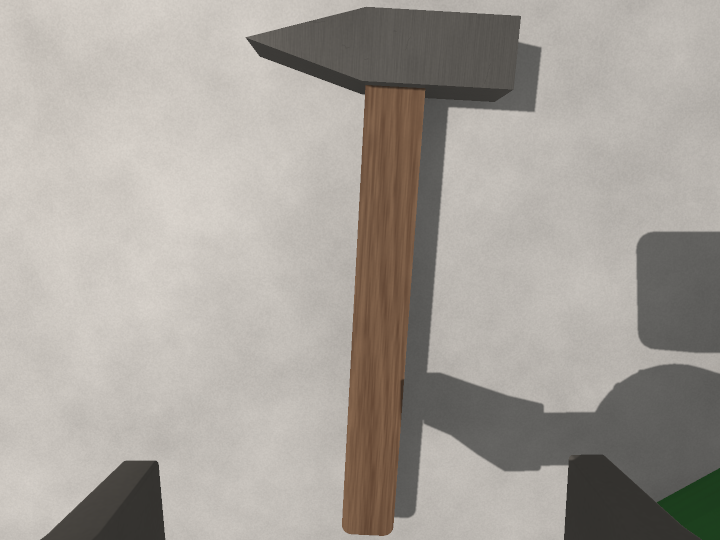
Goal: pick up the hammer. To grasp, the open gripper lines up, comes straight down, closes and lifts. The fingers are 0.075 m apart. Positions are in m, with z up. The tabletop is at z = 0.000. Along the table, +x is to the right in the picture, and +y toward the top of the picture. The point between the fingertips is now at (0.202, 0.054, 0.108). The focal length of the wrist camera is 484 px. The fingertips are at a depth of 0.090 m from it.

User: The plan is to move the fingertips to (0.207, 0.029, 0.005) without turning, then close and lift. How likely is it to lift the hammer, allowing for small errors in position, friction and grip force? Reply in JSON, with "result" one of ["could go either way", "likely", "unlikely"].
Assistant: {"result": "could go either way"}

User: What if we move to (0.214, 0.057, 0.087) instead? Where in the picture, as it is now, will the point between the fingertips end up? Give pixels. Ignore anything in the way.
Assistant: (413, 437)

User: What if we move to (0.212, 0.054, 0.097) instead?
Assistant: (409, 475)

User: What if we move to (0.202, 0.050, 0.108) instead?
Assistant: (364, 528)

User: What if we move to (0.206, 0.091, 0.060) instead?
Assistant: (377, 270)
